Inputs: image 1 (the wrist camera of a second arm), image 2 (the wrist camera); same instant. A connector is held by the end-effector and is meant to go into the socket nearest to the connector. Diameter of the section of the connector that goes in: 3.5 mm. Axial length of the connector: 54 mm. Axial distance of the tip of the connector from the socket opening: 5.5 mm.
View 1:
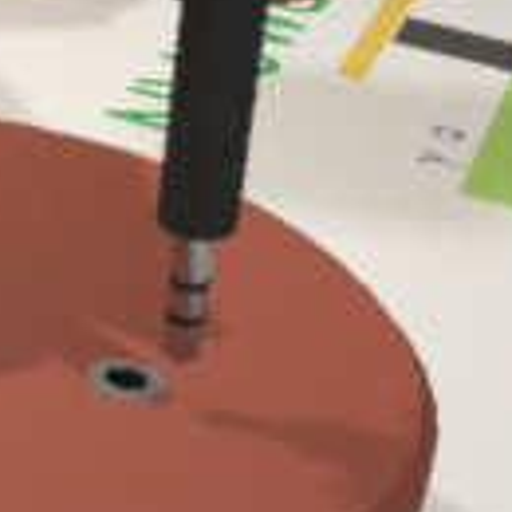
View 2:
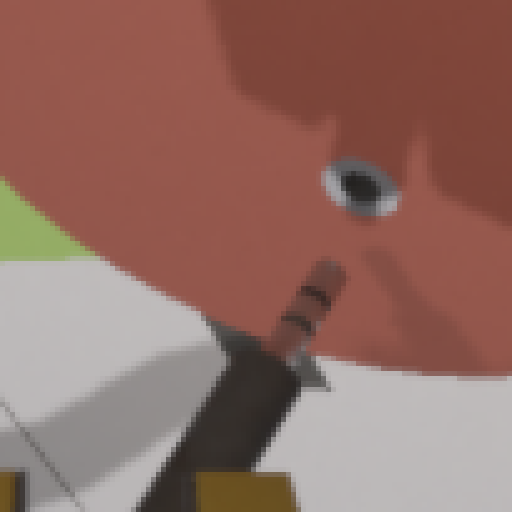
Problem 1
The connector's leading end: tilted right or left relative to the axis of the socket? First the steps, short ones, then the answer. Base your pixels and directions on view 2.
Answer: Leading end at [333, 269]
20 mm back along its center line: [236, 423]
If it were straight, that would be at [254, 431]
The difference has a component of 20.0 px left
At about 11.33 px/mm, that's 20.0 / 11.33 = 1.8 mm
Its rear end leans asin(1.8 / 20) = 5° that way, so its leading end points right
Answer: Right

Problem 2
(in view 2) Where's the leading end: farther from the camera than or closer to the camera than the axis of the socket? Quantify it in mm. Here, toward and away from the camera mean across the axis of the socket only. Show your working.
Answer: View 2: leading end at [333, 269], socket at [361, 187]
View 1: leading end at [179, 356], socket at [126, 379]
Let g be the gap along the axis, d the offset away from view 2's camera, and s the offset to the right in view 2
s ≈ 1.1 mm
In view 2 it looks 7.9 mm out along the axis: 0.76 g + 0.65 d = 7.9
In view 1 it looks 2.8 mm out along the axis: 0.87 g - 0.4 d + 0.3 s = 2.8
Solving: g = 5.5 mm, d = 5.7 mm
Answer: 5.7 mm farther
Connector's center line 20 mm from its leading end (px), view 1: [204, 158]
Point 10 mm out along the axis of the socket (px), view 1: [144, 284]
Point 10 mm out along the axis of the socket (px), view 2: [323, 264]
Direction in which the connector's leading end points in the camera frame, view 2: [0.48, -0.72, 0.50]
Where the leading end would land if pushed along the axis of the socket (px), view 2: [353, 227]
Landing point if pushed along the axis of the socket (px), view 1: [169, 409]
